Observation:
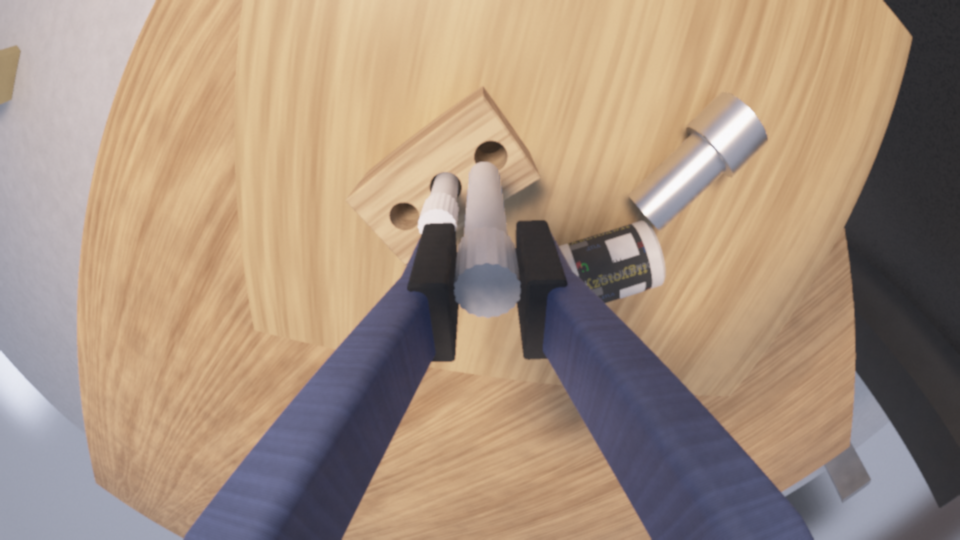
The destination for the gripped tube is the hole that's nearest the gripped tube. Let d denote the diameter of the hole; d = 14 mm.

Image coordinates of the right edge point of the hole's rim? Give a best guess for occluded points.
[507, 155]

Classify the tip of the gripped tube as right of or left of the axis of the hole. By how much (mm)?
Left, 2.9 mm

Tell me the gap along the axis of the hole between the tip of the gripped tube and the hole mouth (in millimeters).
28.3 mm

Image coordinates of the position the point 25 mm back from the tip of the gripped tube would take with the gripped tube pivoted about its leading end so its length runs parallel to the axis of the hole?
[485, 203]

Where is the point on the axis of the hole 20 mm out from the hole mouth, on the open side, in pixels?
[492, 172]

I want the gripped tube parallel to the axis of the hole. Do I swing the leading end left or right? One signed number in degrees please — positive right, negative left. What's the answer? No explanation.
0

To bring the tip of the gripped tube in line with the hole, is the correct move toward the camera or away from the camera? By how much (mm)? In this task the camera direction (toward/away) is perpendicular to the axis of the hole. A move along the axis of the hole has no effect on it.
Away, 1.7 mm

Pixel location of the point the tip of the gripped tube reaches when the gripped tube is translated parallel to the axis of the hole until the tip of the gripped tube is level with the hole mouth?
[483, 153]

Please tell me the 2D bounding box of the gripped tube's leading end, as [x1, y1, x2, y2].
[470, 162, 498, 188]

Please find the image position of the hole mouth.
[490, 156]

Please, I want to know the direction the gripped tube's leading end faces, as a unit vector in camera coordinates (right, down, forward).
[-0.01, -0.55, 0.84]

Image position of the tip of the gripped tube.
[484, 175]

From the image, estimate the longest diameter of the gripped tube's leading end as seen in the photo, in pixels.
28 px

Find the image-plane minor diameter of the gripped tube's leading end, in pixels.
26 px
